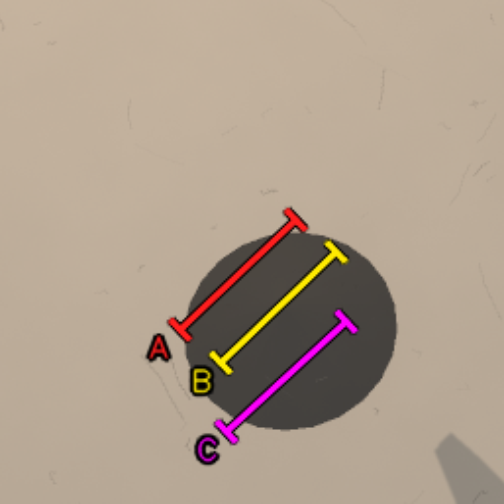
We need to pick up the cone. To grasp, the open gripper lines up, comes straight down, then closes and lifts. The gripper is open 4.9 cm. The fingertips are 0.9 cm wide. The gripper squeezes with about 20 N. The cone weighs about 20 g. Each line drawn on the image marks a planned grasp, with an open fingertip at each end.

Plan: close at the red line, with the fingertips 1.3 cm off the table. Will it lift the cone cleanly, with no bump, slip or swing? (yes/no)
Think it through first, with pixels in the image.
Open fingertips: [180, 329] and [295, 220]
Way in: clear.
Between the pads: nothing. They close 0.2 cm short of it.
Answer: no
